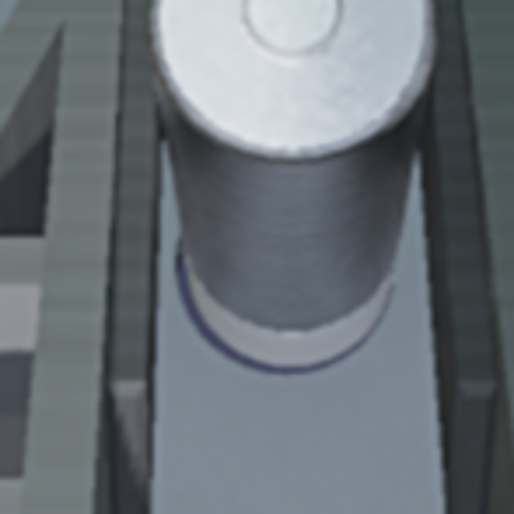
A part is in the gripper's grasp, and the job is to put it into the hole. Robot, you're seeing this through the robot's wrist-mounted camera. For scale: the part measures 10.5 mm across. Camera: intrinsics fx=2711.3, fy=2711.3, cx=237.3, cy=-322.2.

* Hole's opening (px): (285, 263)
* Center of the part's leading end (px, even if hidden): (291, 262)
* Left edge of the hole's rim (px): (175, 263)
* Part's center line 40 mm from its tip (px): (292, 47)
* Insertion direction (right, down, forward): [0.00, 0.43, 0.90]
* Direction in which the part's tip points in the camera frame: [0.02, 0.40, 0.92]
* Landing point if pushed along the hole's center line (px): (290, 276)
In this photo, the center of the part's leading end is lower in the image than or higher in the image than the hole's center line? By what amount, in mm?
Lower, 0.7 mm
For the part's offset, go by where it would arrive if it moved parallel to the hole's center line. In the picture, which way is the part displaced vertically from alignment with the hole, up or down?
Down
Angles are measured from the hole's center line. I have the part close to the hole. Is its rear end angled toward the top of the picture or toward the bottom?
Bottom
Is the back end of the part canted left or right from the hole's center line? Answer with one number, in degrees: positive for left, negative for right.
1
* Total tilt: 3°
